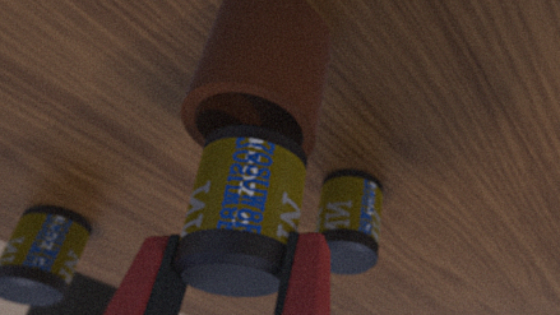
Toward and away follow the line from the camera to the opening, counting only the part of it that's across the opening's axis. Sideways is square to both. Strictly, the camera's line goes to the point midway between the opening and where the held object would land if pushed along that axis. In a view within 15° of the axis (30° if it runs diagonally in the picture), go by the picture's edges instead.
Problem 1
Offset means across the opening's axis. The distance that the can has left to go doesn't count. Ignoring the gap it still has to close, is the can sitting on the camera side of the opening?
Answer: No
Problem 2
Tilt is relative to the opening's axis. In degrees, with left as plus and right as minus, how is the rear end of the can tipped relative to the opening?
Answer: -3°
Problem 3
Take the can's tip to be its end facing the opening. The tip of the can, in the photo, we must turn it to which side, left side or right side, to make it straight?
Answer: right
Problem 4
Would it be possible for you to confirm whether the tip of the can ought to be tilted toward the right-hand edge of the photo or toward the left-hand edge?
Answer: It ought to be tilted toward the right-hand edge.
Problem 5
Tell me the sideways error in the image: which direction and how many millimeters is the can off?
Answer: Right, 3 mm
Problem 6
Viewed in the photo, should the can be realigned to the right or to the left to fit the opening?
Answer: Left
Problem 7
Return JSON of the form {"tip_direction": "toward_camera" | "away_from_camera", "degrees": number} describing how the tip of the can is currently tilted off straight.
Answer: {"tip_direction": "toward_camera", "degrees": 5}
